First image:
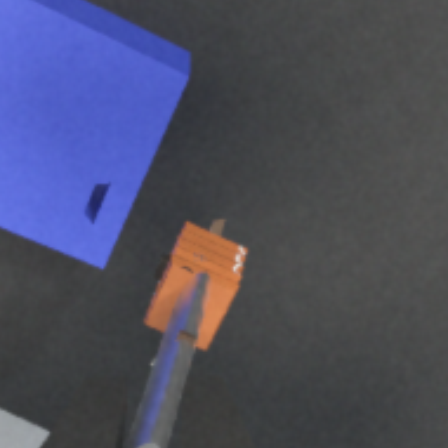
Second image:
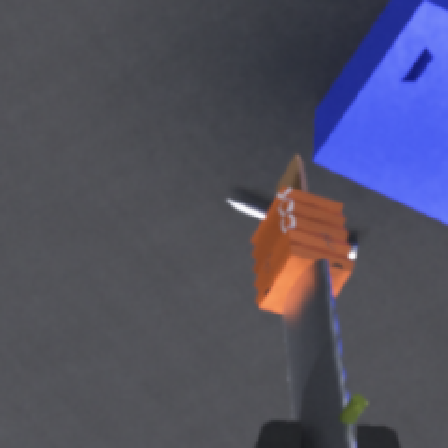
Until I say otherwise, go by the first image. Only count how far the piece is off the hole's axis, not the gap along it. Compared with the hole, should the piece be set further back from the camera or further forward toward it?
Further back
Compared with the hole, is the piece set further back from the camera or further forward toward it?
Further forward
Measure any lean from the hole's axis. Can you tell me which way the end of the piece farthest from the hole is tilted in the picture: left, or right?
Left
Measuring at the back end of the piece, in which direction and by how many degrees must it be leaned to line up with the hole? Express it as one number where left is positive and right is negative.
-8°
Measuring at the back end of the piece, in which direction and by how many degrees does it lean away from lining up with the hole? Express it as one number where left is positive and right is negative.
+8°
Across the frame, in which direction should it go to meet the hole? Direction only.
left
